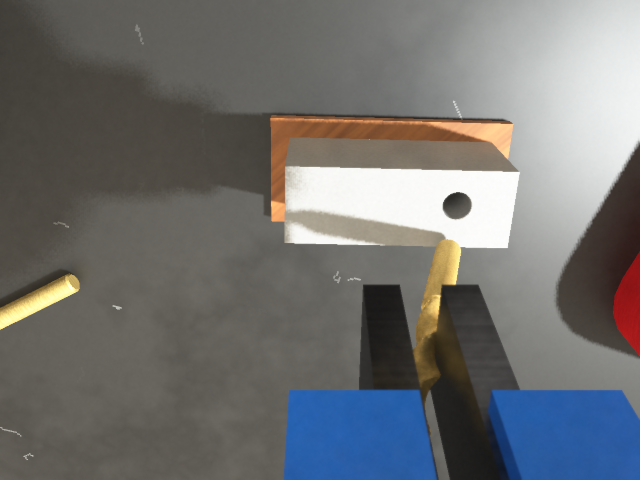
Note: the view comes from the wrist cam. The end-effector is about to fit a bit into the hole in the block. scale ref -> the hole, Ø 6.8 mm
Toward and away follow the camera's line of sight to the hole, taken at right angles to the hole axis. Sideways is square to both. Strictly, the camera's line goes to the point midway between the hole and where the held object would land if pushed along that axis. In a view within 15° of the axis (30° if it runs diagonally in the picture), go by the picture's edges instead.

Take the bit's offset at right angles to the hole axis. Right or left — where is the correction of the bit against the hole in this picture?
Right

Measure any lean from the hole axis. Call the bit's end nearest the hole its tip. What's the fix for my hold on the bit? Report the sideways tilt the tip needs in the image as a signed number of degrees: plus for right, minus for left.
-13°

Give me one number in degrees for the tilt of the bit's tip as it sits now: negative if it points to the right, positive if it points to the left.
-13°

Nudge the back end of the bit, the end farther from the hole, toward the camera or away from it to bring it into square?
Away from it

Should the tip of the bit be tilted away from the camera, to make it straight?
No

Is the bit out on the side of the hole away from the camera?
Yes
